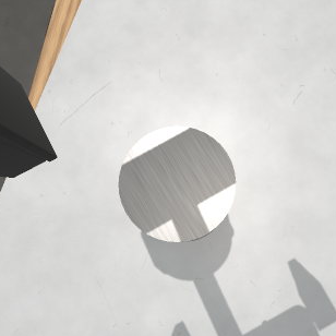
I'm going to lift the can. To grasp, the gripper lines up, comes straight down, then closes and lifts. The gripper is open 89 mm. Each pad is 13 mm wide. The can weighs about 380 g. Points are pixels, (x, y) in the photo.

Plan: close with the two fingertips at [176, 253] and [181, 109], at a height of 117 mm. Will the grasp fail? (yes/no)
yes
